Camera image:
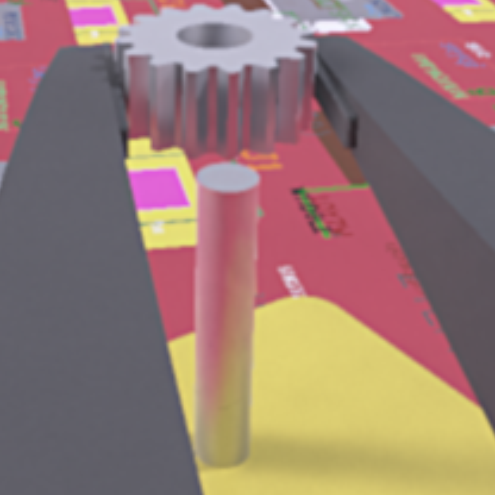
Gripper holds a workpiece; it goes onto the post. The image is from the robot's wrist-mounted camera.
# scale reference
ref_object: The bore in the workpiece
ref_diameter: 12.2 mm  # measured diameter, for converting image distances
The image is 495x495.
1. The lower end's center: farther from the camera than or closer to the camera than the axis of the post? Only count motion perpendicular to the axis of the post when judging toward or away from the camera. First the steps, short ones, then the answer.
Lower end at x=213, y=117, post at x=227, y=177
Gap along the axis ≈ 23.2 mm
Pushed straight on, it lands at x=211, y=243
Its miss has a component of 67.0 px closer to the camera
Scale that way ≈ 2.7 px/mm
Offset = 67.0 / 2.7 = 24.8 mm
Answer: Closer
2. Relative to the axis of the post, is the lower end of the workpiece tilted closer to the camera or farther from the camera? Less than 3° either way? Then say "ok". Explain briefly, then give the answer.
Lower end at x=213, y=117
10 mm back along its center line: x=214, y=59
If it were straight, that would be at x=214, y=59
The difference has a component of 0.0 px closer to the camera
At about 2.27 px/mm, that's 0.0 / 2.27 = 0.0 mm
Its top leans asin(0.0 / 10) = 0° that way
Answer: ok
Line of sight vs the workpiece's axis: 66°
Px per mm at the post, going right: 5.3
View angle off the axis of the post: 63°
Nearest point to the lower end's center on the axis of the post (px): x=230, y=62
